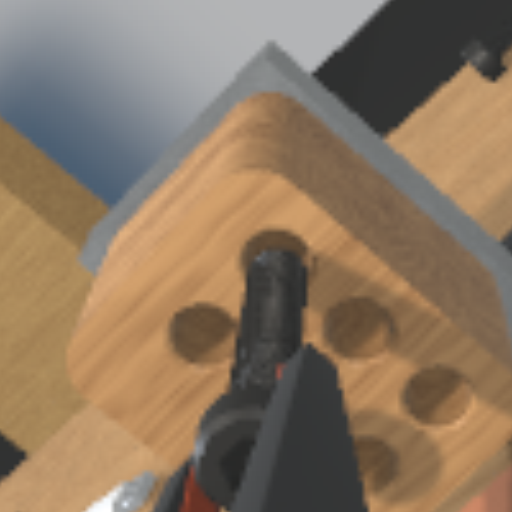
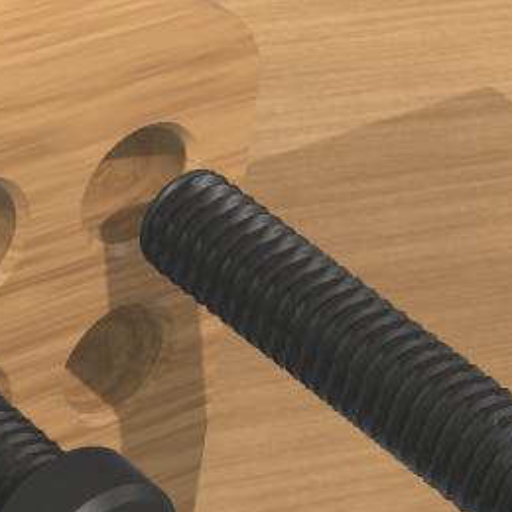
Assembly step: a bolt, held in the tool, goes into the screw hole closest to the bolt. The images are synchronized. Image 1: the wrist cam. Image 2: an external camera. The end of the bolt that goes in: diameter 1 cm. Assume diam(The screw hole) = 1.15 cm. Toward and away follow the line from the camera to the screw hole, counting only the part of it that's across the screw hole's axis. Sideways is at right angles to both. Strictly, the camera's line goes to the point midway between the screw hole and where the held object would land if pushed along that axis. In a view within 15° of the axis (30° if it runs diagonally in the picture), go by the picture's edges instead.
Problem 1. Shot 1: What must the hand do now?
It's lined up and straight, so slide it straight in.
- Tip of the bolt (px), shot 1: (278, 274)
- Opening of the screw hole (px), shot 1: (277, 263)
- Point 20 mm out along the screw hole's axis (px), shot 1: (271, 314)
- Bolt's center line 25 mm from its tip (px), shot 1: (269, 341)
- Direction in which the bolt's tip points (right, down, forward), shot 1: [0.00, -0.32, 0.95]
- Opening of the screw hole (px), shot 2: (140, 190)
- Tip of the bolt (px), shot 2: (181, 217)
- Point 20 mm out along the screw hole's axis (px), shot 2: (289, 304)
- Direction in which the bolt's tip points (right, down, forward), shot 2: [-0.60, -0.51, 0.61]
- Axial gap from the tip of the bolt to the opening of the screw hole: 5 mm
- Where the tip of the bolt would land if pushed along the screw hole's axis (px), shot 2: (145, 188)
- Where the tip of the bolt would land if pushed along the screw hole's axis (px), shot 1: (279, 261)
